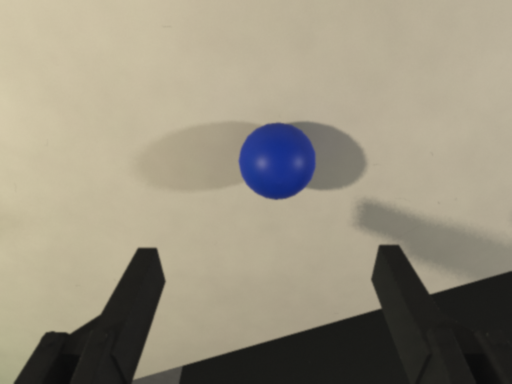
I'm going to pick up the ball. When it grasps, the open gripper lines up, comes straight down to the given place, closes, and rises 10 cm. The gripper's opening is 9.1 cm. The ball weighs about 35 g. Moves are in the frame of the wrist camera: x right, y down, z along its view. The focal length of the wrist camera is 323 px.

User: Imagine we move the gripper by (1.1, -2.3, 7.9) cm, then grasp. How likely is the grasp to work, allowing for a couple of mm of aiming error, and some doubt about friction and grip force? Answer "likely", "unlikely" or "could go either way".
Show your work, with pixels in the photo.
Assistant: Open fingertips: (211, 204) and (347, 202)
Their height above the table: 2.9 cm
Way in: clear.
The fingers overlap it by 1.0 cm from their tips.
They meet a corner or a slope.
That's too steep for friction to hold.
Answer: unlikely

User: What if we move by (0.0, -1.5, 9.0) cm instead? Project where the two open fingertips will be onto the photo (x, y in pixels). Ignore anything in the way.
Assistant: (198, 215) and (327, 213)

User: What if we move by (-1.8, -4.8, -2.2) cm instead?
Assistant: (95, 147) and (347, 141)
